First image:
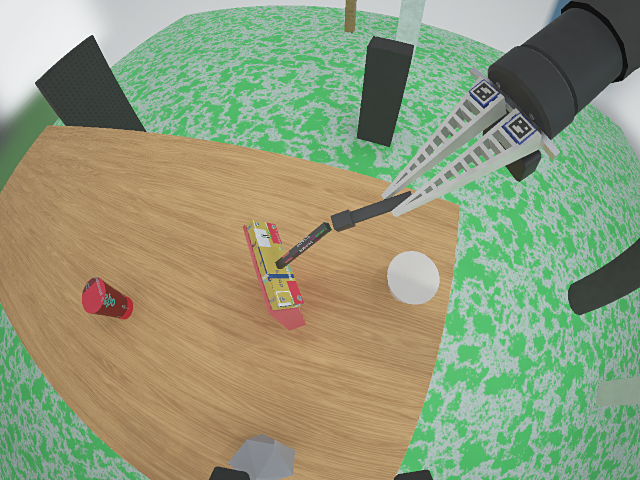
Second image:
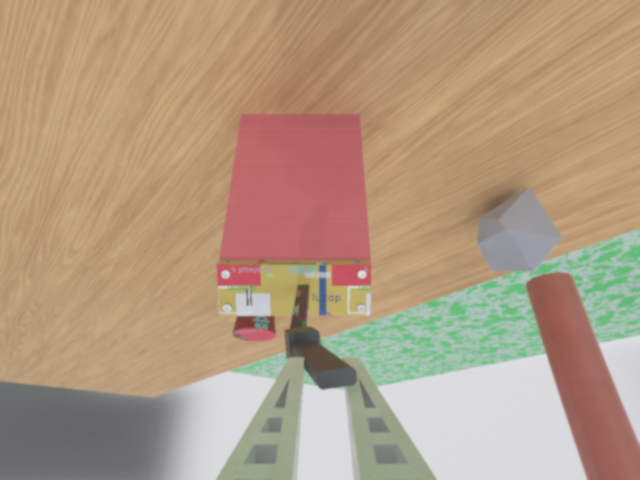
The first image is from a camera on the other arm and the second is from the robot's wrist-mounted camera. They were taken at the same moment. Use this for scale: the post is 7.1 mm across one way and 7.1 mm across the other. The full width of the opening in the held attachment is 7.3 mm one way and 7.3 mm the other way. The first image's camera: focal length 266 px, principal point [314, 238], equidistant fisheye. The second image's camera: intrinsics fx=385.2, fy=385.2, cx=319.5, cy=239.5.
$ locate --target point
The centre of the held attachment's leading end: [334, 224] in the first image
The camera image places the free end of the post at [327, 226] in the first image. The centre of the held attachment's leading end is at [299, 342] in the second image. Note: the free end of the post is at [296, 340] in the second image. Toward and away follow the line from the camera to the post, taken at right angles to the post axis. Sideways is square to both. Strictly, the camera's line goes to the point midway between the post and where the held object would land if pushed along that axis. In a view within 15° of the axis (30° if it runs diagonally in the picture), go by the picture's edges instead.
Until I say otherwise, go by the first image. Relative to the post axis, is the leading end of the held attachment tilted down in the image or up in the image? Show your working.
Leading end at [334, 224]
50 mm back along its center line: [394, 203]
If it were straight, that would be at [382, 185]
The difference has a component of 21.5 px down in the image
At about 1.35 px/mm, that's 21.5 / 1.35 = 15.9 mm
Its tail end leans asin(15.9 / 50) = 19° that way, so its leading end points up in the image
Answer: up

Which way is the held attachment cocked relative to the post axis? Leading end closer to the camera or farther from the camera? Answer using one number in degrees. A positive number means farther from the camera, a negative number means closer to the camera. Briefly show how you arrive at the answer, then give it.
If it were straight, the held attachment would be seen about 65° from end-on
It's seen about 76° from end-on
Its tail end leans 76 - 65 = 11° farther from the camera, so its leading end points closer to the camera
Answer: -11

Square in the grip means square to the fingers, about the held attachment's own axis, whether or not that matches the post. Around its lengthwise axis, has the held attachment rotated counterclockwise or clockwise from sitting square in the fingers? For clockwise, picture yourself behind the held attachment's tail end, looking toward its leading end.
counterclockwise

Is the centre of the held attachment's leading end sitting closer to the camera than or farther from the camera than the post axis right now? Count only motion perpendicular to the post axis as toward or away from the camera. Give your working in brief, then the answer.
The first image: leading end at [334, 224], post at [327, 226]
The second image: leading end at [299, 342], post at [296, 340]
Let g be the gap along the axis, d the offset away from the first image's camera, and s the offset downward in the first image
s ≈ 2.0 mm
In the first image it looks 5.0 mm out along the axis: 0.89 g + 0.45 d = 5.0
In the second image it looks 0.6 mm out along the axis: 0.44 g - 0.72 d - 0.53 s = 0.6
Solving: g = 5.2 mm, d = 0.9 mm
Answer: farther

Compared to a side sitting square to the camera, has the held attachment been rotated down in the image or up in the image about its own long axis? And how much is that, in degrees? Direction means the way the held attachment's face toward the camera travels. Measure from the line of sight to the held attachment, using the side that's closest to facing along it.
Can't tell exactly from this view: probably between 32° up and 0°. I'd look again from closer, or from another side.
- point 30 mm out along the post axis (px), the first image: [355, 203]
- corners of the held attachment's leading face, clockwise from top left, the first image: [330, 215], [334, 219], [338, 232], [333, 229]
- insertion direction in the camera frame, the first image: [-0.67, 0.54, 0.51]
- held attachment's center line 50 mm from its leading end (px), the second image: [324, 366]
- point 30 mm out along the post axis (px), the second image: [291, 379]
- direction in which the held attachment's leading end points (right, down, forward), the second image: [-0.19, 0.12, 0.97]
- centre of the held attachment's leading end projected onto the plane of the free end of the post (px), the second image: [300, 336]
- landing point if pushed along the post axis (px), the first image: [329, 227]
